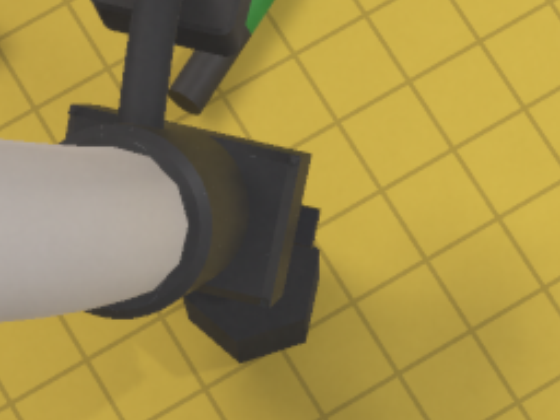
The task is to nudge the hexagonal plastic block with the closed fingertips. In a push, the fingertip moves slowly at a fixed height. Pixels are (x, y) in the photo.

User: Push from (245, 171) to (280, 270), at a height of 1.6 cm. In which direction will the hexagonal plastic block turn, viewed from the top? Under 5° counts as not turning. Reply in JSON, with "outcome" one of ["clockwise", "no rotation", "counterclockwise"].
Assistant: {"outcome": "clockwise"}

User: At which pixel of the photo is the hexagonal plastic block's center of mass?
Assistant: (252, 285)
